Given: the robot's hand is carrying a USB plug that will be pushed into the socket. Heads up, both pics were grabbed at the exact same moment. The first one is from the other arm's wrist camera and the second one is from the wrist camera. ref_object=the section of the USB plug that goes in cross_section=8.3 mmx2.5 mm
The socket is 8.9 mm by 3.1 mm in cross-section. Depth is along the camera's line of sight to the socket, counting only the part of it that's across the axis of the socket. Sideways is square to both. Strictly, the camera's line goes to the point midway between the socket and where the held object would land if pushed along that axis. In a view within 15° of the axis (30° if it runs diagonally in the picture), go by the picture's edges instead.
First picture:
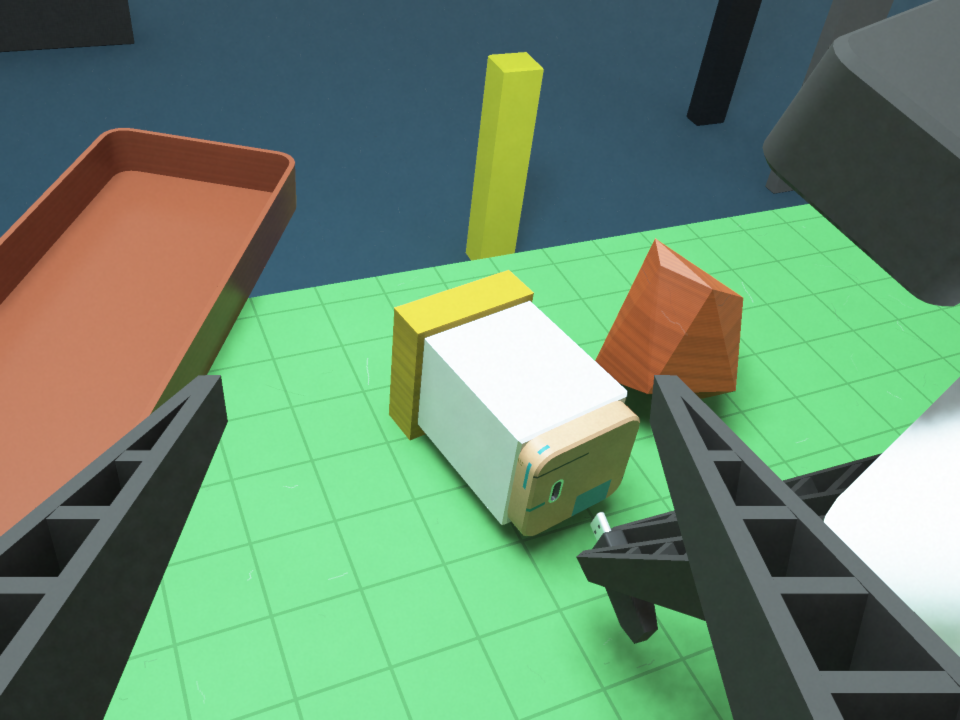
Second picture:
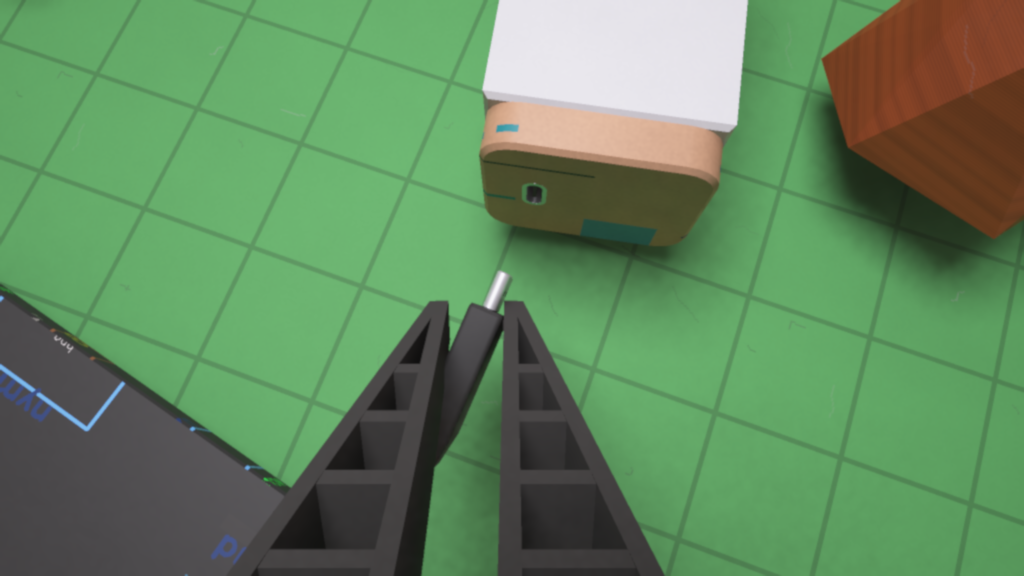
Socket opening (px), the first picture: (555, 491)
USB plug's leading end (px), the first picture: (596, 518)
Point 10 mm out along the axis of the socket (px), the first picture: (575, 513)
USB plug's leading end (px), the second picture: (506, 274)
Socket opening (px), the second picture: (534, 194)
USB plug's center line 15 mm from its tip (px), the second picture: (472, 351)
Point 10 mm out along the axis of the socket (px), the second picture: (526, 241)
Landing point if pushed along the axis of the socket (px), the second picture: (523, 172)
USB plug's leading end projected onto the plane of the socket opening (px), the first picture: (555, 473)
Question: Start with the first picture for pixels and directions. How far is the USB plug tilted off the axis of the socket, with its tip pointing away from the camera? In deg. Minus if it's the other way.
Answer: -2
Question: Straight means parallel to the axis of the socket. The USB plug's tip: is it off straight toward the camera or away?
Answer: Toward, by 2°.
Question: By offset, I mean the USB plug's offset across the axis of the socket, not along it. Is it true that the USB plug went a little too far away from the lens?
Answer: No
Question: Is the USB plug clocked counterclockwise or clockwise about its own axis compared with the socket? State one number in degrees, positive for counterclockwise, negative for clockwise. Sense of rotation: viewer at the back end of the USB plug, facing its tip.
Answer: 0
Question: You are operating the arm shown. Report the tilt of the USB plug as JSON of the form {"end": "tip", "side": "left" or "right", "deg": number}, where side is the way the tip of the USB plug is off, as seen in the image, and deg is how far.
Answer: {"end": "tip", "side": "right", "deg": 19}
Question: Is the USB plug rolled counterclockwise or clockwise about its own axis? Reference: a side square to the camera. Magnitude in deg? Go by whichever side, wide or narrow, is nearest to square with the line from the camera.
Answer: 27° clockwise
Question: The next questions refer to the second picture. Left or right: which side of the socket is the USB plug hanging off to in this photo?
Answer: left
